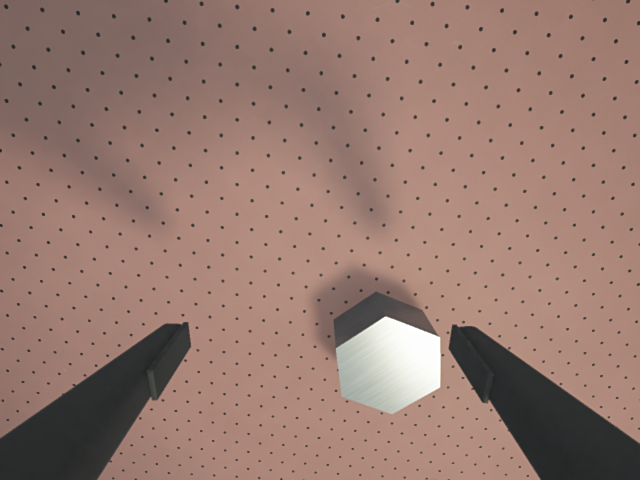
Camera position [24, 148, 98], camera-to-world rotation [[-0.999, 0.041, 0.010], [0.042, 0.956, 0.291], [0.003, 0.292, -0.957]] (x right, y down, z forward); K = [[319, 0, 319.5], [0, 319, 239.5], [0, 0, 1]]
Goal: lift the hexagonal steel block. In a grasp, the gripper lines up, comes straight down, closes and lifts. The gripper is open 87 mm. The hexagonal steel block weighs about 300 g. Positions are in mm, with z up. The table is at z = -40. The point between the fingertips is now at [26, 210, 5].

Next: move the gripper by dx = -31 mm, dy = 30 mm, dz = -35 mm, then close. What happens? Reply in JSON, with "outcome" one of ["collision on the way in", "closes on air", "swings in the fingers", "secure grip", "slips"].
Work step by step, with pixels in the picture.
Open fingertips: [295, 345] and [481, 347]
Their height above the table: 11 mm
Way in: clear.
The fingers overlap it by 12 mm from their tips.
Width at the pads: 44 mm
Once gripped, the pads press on it about 5° from head-on.
Weight: about 300 g
Center of mass: [383, 351], 2 mm horizontally from the middle of where it's gripped
The pads can hold that.
Answer: {"outcome": "secure grip"}

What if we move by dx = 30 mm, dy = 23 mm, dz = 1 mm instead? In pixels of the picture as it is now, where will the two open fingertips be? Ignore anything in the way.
[115, 395] and [360, 398]

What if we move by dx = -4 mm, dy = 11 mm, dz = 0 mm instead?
[206, 361] and [458, 364]

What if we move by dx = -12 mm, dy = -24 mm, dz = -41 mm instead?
[245, 231] and [445, 233]

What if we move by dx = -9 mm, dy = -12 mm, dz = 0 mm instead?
[211, 299] and [480, 302]

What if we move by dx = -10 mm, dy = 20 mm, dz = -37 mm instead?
[249, 324] and [436, 326]

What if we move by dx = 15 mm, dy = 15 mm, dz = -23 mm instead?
[181, 335] and [389, 337]

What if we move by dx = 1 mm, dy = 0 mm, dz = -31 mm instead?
[215, 292] and [419, 294]
